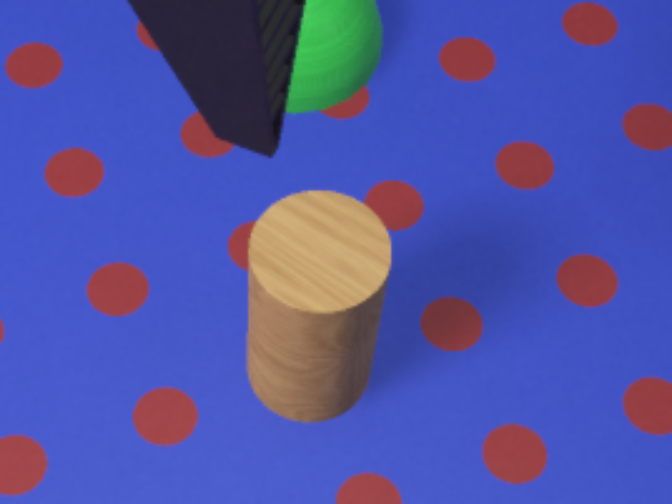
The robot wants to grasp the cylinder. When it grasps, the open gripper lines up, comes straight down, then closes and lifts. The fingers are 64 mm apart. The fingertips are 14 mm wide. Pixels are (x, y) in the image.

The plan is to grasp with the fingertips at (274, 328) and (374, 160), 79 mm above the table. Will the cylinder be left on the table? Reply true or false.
true
